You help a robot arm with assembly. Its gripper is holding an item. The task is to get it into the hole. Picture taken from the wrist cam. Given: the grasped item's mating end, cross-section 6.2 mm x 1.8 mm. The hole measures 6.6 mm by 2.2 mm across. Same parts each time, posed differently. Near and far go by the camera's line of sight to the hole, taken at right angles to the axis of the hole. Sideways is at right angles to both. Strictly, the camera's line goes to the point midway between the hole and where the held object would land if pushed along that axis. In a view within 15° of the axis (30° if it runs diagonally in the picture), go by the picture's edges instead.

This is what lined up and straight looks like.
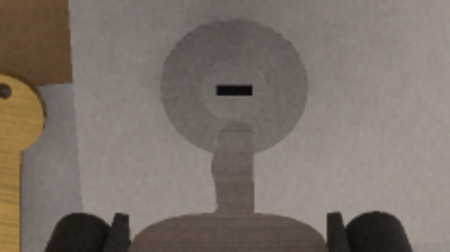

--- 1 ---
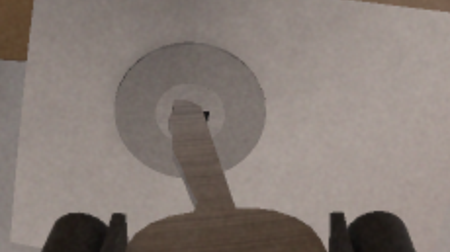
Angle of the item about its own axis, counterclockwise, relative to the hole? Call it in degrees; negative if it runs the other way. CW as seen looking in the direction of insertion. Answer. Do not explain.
11

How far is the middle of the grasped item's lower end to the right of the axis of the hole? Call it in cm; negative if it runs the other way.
-0.18

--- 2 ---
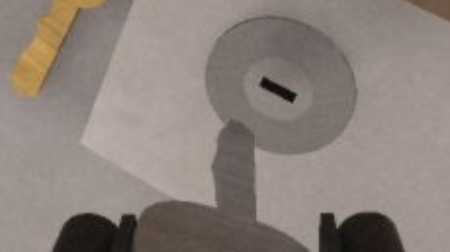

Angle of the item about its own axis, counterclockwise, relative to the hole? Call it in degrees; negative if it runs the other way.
4

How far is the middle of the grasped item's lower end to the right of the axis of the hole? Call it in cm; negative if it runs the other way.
-0.30

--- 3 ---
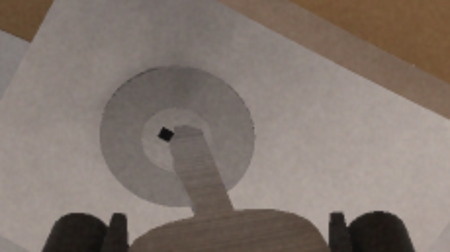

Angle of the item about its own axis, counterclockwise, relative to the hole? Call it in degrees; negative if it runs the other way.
35

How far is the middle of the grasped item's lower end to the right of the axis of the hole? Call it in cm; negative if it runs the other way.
0.04

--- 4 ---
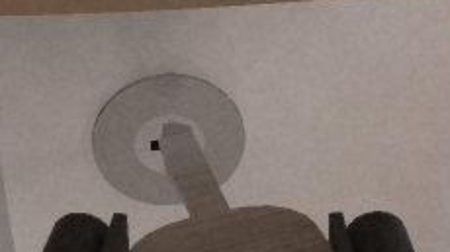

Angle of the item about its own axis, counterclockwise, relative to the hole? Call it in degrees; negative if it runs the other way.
7

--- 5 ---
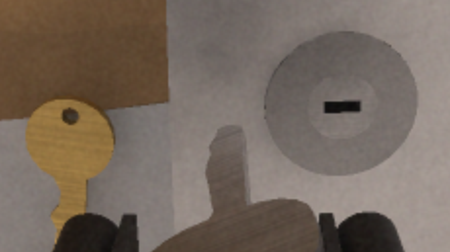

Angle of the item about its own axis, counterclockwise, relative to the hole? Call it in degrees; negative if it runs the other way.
23

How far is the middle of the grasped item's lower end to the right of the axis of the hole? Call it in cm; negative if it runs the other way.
-2.00

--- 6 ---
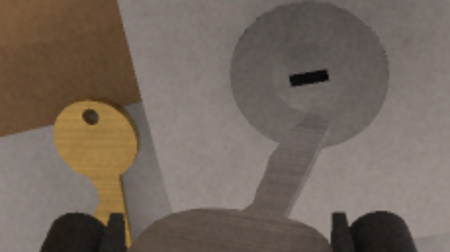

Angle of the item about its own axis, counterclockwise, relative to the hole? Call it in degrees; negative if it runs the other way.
-13

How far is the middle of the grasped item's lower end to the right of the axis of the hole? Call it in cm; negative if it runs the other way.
0.17
